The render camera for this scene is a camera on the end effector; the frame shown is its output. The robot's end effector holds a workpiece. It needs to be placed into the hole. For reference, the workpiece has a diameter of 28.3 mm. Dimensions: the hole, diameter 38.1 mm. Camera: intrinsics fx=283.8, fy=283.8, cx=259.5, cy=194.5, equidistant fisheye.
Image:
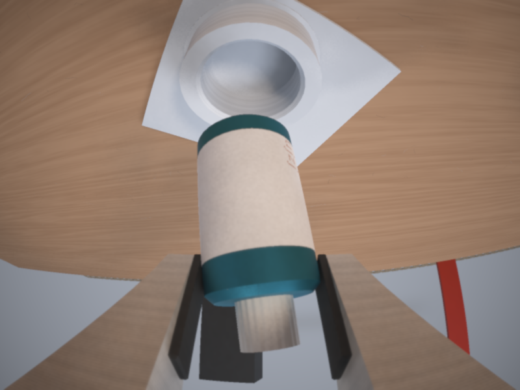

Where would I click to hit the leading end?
[243, 141]
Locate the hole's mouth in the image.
[250, 86]
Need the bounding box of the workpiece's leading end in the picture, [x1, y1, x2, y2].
[203, 114, 282, 162]
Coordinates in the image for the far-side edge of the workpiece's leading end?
[242, 162]
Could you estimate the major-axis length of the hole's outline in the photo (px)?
101 px
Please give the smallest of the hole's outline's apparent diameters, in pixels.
78 px
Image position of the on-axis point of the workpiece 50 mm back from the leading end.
[265, 311]
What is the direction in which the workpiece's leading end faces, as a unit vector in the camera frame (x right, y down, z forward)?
[-0.13, -0.89, 0.44]
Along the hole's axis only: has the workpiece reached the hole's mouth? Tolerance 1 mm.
no
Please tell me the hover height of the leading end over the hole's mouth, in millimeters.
28.3 mm
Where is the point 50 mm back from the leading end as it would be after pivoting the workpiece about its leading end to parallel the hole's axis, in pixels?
[236, 311]
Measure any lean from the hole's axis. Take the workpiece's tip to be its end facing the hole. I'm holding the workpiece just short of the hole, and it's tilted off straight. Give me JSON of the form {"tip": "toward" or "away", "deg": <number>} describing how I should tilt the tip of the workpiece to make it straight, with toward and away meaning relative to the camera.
{"tip": "away", "deg": 3}
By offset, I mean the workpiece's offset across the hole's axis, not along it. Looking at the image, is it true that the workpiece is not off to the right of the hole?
Yes
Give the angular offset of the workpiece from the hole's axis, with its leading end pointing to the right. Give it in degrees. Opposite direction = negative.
-8
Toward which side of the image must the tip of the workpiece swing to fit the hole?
Right
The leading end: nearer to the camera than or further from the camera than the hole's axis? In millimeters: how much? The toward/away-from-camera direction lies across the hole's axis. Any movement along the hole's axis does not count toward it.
nearer, 0.7 mm
